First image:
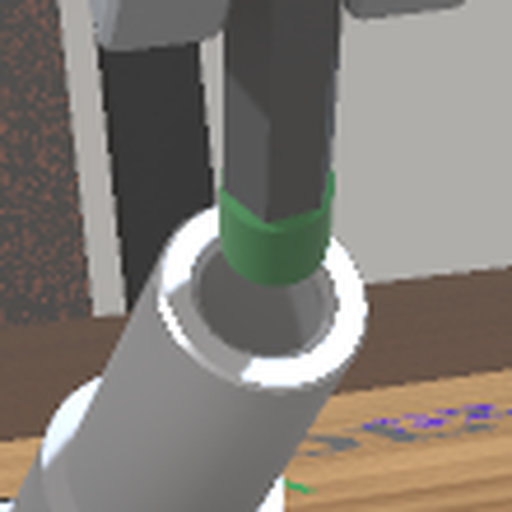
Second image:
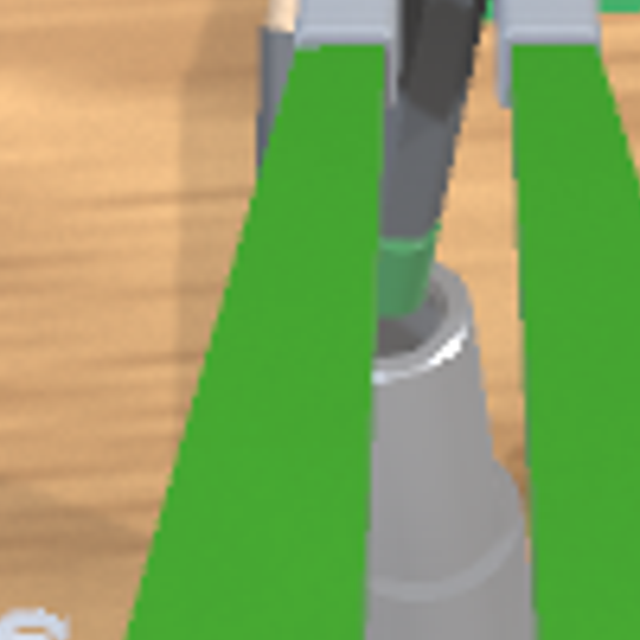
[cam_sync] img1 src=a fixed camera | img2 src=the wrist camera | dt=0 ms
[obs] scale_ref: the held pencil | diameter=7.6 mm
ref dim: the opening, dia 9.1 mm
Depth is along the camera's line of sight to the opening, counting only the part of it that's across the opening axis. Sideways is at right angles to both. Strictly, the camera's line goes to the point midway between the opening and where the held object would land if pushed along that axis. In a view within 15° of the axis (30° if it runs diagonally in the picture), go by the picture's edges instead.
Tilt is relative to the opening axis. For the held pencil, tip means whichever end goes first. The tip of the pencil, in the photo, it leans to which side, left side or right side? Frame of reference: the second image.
left
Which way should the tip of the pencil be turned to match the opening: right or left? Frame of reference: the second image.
Right
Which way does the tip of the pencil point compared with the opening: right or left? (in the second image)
Left
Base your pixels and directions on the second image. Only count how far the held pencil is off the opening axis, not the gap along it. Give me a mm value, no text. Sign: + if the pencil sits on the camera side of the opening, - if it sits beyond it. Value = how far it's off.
1.6
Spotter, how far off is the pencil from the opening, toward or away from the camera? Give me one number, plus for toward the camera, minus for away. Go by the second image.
+1.6 mm
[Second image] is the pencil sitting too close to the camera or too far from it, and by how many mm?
too close to the camera, 1.6 mm
